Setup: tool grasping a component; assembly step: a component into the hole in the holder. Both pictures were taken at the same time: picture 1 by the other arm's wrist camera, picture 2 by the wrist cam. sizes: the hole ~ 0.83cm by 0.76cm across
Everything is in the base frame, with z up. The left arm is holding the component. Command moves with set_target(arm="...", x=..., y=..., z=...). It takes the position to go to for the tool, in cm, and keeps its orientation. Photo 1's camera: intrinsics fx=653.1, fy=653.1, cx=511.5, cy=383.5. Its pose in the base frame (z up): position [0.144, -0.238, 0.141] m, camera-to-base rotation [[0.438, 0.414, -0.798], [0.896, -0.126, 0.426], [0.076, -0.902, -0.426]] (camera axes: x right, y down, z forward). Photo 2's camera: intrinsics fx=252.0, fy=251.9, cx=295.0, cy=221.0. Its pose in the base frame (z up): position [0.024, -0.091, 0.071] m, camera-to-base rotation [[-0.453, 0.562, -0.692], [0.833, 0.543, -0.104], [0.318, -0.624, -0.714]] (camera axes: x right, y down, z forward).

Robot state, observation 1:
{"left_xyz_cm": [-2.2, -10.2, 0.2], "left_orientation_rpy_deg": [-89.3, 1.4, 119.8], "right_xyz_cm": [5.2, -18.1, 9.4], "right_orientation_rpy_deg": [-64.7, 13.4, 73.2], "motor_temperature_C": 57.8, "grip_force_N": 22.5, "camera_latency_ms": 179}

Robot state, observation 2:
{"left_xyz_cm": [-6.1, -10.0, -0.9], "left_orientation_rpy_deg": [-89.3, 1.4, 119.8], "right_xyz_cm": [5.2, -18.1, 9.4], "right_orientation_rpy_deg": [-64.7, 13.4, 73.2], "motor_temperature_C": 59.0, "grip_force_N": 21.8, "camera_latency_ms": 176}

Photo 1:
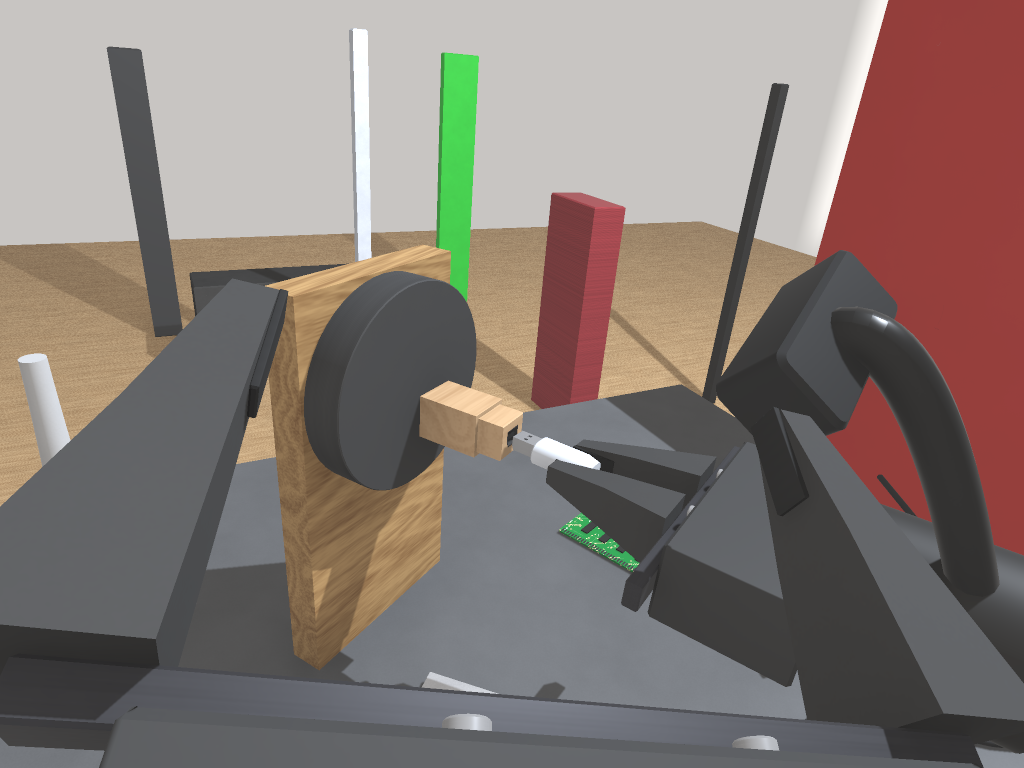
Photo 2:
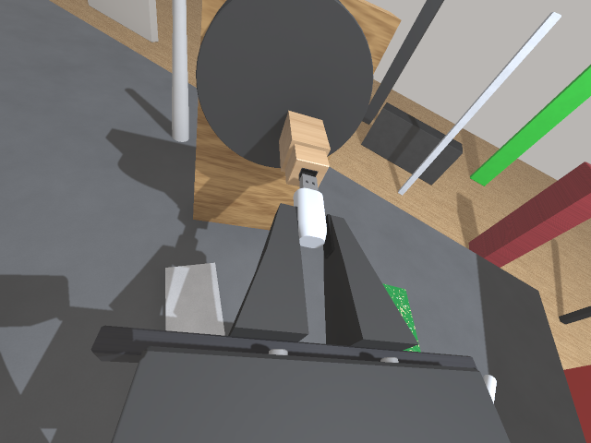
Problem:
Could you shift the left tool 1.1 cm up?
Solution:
set_target(arm="left", x=-6.1, y=-10.0, z=0.2)
